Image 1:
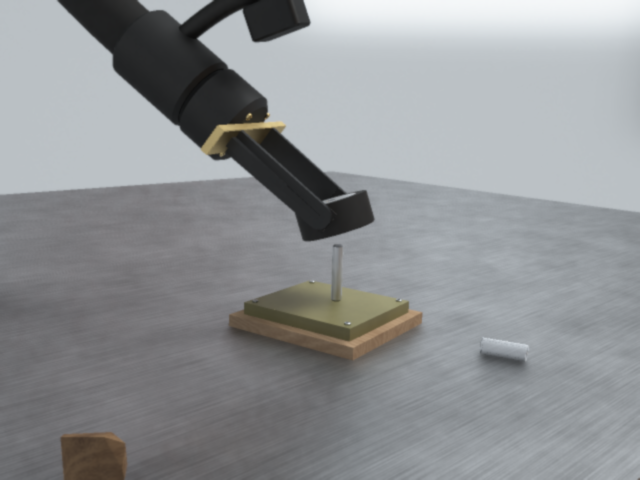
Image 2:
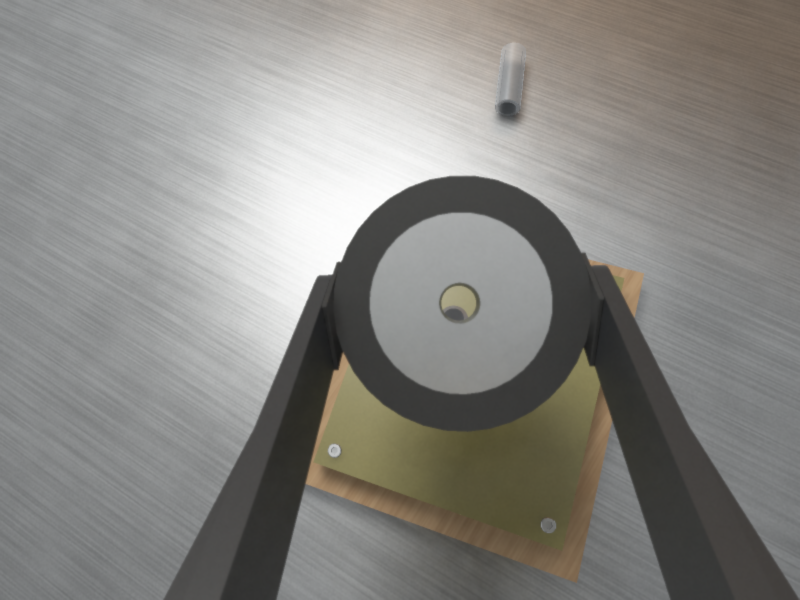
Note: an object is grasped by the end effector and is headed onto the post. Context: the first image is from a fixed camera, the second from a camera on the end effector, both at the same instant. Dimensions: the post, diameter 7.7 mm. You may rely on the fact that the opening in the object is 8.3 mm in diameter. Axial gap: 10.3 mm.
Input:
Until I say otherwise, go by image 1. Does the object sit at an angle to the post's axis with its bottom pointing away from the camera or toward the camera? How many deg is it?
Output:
Toward, 4°
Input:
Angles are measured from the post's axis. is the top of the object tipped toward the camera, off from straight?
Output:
no
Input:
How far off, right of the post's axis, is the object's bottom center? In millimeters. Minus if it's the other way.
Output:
0.3
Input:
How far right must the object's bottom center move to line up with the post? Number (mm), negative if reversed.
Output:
-0.3
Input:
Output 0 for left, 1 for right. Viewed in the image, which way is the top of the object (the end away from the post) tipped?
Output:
0
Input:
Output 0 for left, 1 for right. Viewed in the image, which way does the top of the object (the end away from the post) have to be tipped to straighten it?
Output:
1
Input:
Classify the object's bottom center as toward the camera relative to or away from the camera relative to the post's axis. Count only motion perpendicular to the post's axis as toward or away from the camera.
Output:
Toward
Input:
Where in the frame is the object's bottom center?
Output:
(338, 230)
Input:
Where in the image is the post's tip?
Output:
(338, 244)
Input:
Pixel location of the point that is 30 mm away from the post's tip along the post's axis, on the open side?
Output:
(339, 202)
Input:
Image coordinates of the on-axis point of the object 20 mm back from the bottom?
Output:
(330, 203)
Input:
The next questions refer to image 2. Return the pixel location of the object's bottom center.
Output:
(458, 303)
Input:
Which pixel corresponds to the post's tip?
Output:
(453, 318)
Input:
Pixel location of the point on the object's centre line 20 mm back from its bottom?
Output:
(459, 303)
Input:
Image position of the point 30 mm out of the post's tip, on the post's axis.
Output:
(450, 276)
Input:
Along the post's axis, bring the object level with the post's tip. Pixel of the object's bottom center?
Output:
(459, 315)
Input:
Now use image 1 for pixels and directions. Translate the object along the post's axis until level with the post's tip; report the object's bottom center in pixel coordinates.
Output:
(338, 245)
